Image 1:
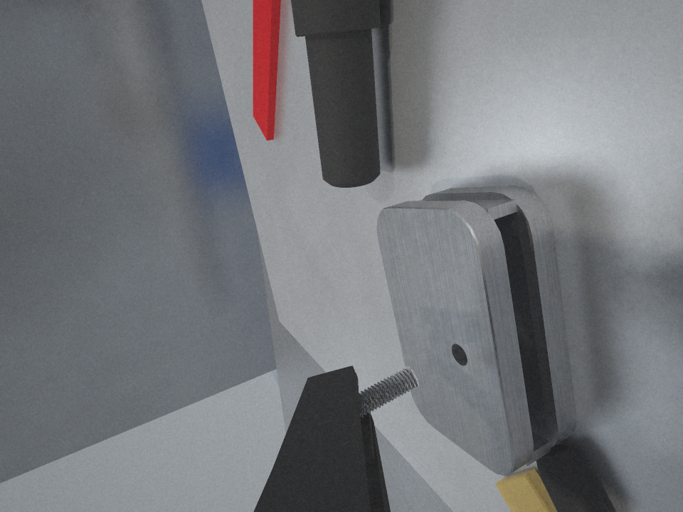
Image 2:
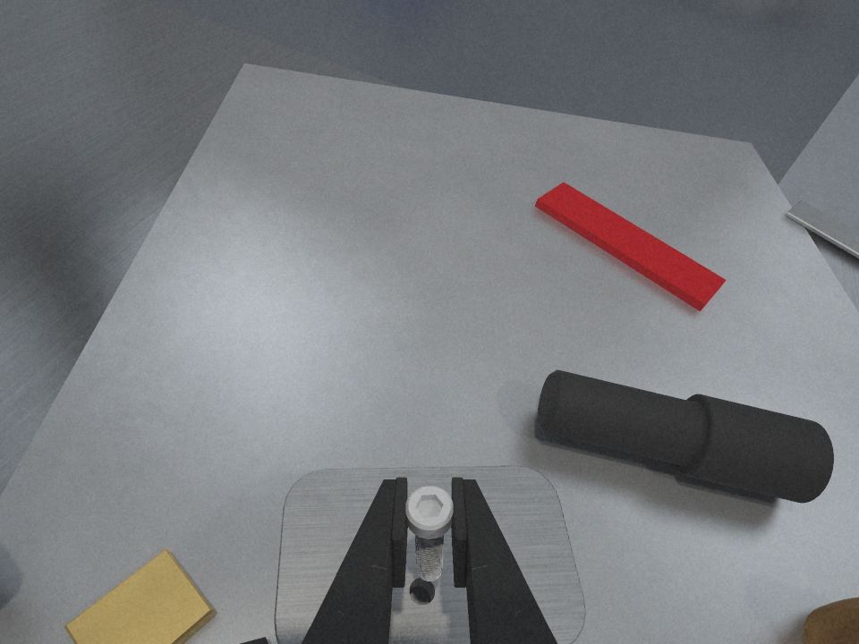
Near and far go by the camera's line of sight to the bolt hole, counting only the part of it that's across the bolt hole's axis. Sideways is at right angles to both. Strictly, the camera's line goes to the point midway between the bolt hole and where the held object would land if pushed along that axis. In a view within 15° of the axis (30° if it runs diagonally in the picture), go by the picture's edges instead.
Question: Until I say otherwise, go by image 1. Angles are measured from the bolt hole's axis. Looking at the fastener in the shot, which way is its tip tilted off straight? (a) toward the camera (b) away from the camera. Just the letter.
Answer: a
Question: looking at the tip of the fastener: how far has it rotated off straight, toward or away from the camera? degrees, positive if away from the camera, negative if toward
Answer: -10°
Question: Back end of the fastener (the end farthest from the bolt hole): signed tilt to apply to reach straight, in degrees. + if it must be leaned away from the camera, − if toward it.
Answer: -10°
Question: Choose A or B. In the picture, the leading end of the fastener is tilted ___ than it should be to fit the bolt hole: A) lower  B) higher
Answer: B
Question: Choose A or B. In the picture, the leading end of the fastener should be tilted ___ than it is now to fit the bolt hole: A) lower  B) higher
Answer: A
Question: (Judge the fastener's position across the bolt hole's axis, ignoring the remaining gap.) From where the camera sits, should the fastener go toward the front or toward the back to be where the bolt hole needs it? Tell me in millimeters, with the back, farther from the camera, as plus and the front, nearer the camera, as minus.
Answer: -1 mm
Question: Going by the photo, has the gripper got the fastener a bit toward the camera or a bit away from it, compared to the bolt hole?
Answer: A bit away from the camera, 1 mm.
